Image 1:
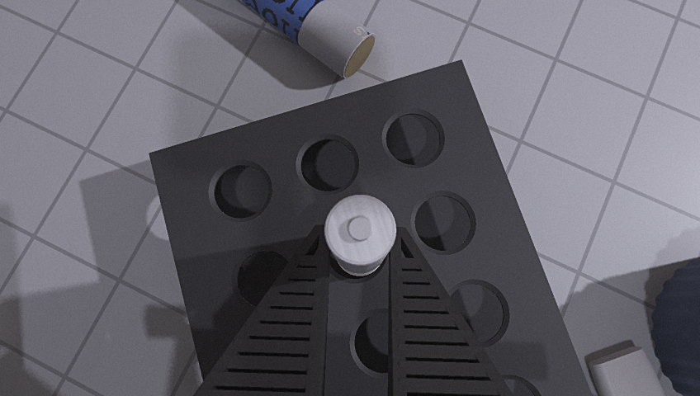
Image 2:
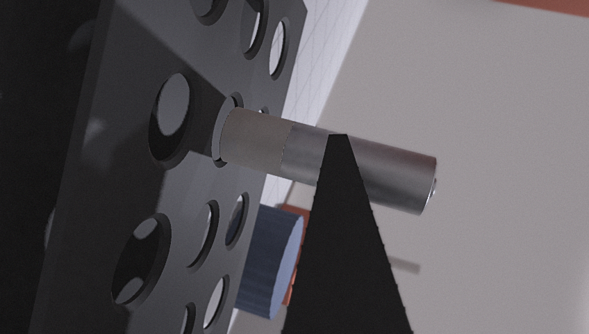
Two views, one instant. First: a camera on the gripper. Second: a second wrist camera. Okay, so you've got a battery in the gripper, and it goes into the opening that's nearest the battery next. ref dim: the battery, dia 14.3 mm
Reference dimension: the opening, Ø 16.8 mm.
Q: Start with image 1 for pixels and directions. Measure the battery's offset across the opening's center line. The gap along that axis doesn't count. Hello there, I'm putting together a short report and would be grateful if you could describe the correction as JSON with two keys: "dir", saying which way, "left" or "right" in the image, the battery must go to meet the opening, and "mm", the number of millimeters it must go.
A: {"dir": "left", "mm": 1.5}
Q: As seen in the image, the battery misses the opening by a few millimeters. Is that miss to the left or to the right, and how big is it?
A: To the right, 1.5 mm
